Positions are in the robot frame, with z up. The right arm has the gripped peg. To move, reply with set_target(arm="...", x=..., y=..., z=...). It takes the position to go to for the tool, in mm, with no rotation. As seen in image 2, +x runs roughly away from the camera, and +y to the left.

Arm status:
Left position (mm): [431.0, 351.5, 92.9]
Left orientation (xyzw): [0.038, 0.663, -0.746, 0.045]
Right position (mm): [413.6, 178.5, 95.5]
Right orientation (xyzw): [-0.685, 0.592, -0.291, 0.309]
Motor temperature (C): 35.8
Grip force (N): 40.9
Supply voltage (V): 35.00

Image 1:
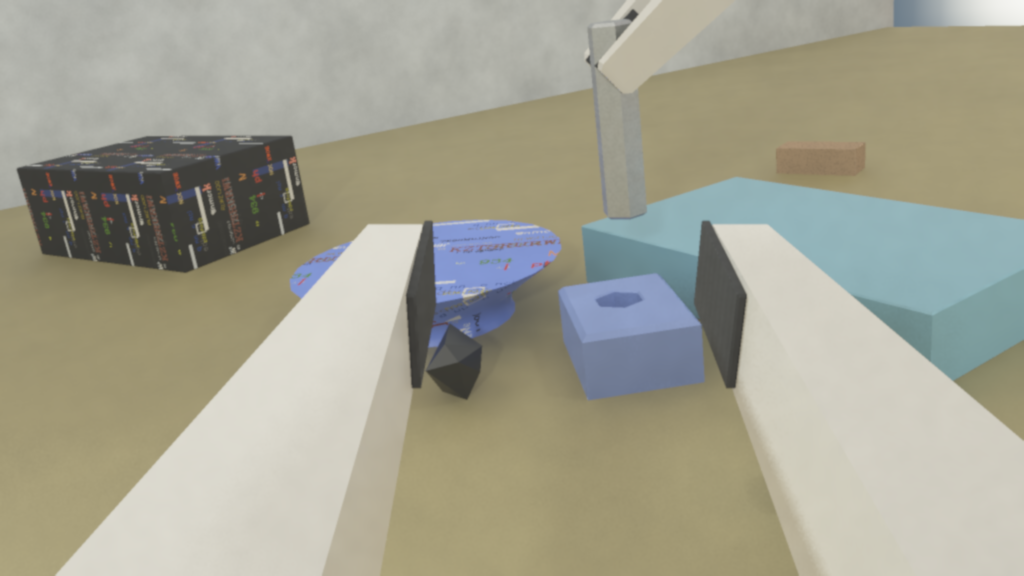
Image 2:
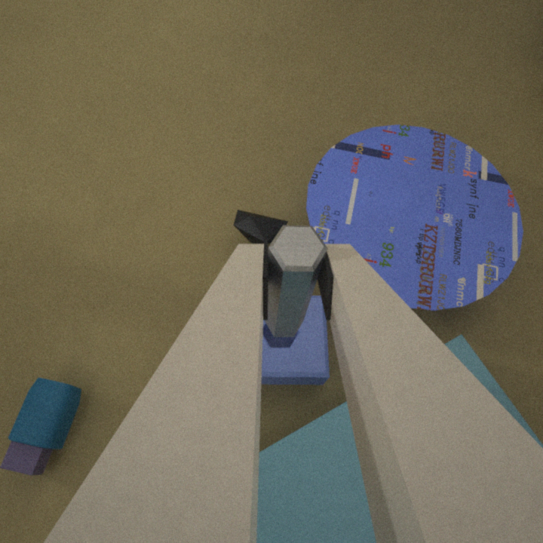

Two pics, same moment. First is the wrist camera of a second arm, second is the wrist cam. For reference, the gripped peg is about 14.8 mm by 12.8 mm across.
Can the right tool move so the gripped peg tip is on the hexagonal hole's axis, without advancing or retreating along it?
set_target(arm="right", x=418.1, y=178.9, z=95.5)

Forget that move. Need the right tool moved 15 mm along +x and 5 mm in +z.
set_target(arm="right", x=428.6, y=178.5, z=100.5)
